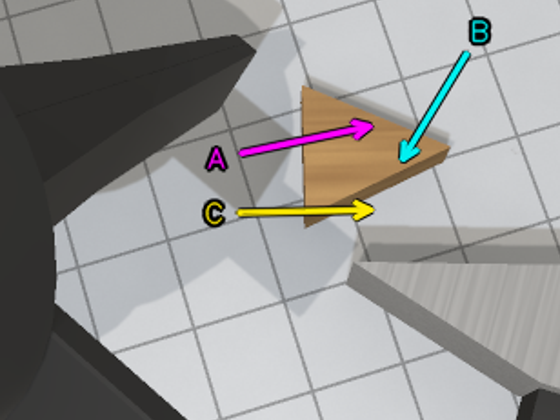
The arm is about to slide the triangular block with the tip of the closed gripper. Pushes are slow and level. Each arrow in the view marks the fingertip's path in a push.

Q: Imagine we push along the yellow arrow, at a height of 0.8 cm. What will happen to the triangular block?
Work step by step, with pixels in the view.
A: The push goes from (239, 212) to (370, 209).
In the view, it goes mostly right.
The center of mass is at (351, 156).
The push's line passes below the center of mass.
Pushing right, below the center of mass, turns it counterclockwise.
Answer: It slides, and turns counterclockwise by about 50° (seen from above).
